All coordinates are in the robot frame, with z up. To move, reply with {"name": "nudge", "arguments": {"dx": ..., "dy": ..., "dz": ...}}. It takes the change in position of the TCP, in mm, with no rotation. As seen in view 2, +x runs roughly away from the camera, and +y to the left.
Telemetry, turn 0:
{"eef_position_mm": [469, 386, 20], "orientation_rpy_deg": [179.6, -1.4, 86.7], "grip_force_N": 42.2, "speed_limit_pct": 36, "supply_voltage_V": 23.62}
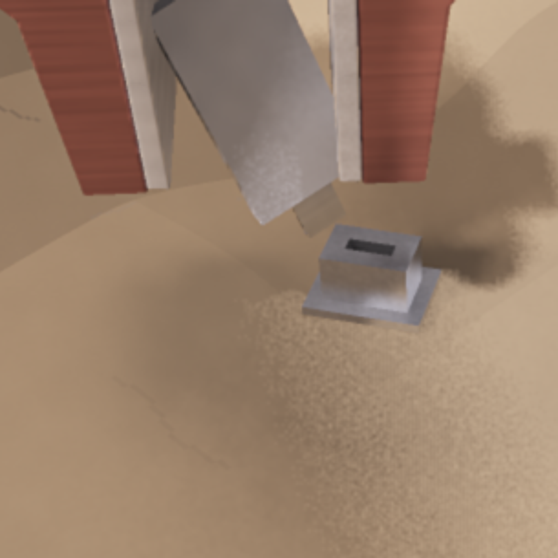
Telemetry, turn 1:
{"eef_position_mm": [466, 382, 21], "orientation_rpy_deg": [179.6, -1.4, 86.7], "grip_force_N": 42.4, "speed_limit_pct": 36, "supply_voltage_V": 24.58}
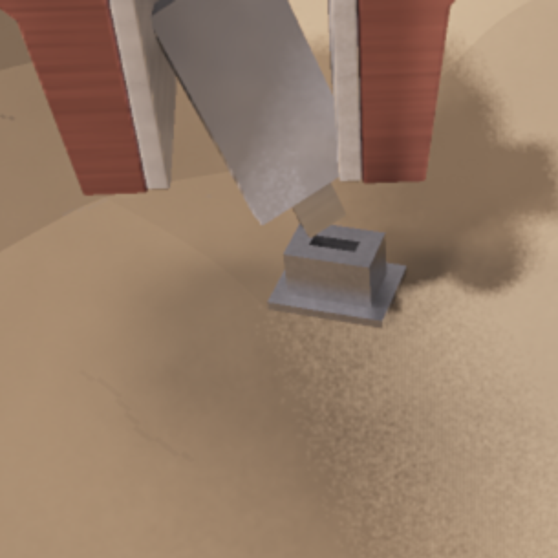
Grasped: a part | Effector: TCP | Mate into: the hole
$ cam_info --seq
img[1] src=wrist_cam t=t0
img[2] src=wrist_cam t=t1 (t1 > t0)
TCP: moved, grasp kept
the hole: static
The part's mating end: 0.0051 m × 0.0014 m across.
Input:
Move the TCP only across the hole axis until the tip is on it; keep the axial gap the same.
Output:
{"name": "nudge", "arguments": {"dx": 2, "dy": -1, "dz": 0}}
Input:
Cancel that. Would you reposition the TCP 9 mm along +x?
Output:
{"name": "nudge", "arguments": {"dx": 9, "dy": 0, "dz": 0}}
